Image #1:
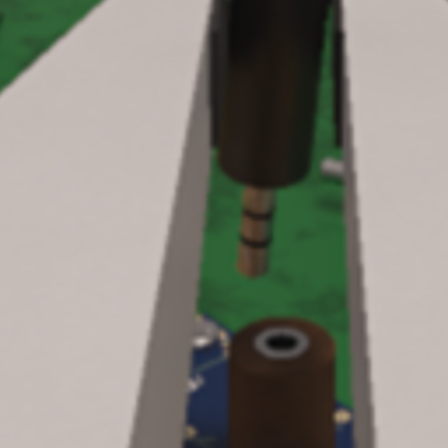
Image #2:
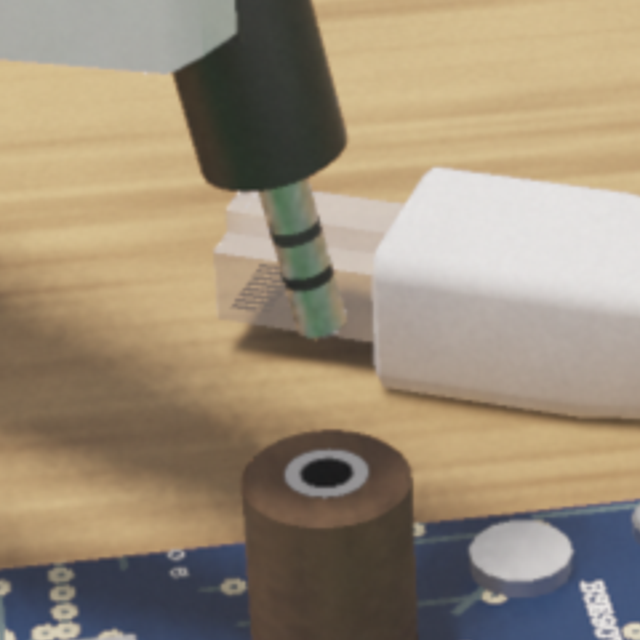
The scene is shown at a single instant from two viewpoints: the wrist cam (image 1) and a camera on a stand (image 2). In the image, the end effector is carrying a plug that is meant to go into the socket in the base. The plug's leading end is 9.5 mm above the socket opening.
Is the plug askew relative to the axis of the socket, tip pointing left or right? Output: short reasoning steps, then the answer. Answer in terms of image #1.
Tip at [252, 270]
30 mm back along its center line: [277, 27]
If it were straight, that would be at [251, 4]
The difference has a component of 26.2 px right
At about 9.7 px/mm, that's 26.2 / 9.7 = 2.7 mm
Its back end leans asin(2.7 / 30) = 5° that way, so its tip points left
So: left
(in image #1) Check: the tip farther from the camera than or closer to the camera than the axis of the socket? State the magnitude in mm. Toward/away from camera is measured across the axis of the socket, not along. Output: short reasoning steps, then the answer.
Image #1: tip at [252, 270], socket at [281, 343]
Image #2: tip at [323, 329], socket at [326, 473]
Let g be the gap along the axis, d the offset away from image #1's camera, and s the offset to the right in image #1
s ≈ -3.1 mm
In image #1 it looks 7.3 mm out along the axis: 0.86 g + 0.51 d = 7.3
In image #2 it looks 0.3 mm across the axis (right is positive): 0.83 d - 0.56 s = 0.3
Solving: g = 9.5 mm, d = -1.7 mm
So: 1.7 mm closer
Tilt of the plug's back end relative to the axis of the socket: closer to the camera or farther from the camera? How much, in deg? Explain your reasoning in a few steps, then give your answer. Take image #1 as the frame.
If it were straight, the plug would be seen about 61° from end-on
It's seen about 52° from end-on
Its back end leans 61 - 52 = 9° closer to the camera, so its tip points farther from the camera
So: 9° closer
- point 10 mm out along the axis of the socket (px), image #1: [281, 258]
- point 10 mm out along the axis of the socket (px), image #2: [320, 351]
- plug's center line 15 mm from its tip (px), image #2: [270, 140]
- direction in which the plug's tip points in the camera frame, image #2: [0.20, 0.83, 0.52]
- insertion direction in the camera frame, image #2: [0.01, 0.84, 0.54]
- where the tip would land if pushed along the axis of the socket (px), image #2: [329, 444]
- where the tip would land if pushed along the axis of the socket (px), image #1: [253, 352]
